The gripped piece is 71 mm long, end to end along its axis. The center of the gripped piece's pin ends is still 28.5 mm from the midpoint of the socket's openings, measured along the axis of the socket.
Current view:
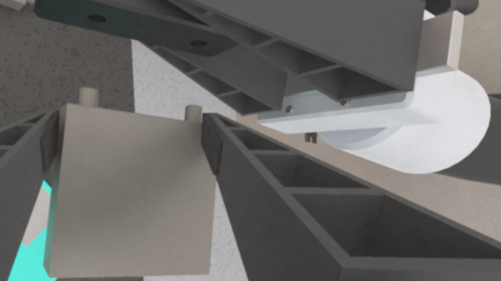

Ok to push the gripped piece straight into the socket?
Yes. It's lined up and straight, so slide it straight in.
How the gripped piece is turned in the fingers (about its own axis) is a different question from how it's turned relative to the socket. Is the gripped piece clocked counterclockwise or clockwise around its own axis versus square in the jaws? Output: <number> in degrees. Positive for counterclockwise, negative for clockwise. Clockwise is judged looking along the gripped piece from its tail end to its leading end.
-21.1
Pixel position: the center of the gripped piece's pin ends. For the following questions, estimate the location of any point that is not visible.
(144, 97)
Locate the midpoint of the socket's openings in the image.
(150, 31)
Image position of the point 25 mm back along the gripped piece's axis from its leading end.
(139, 157)
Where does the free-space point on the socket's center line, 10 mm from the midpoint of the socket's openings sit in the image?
(148, 54)
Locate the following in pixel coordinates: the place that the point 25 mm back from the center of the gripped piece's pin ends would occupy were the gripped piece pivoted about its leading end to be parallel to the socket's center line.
(139, 157)
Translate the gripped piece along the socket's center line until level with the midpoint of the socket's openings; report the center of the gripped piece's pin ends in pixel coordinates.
(150, 31)
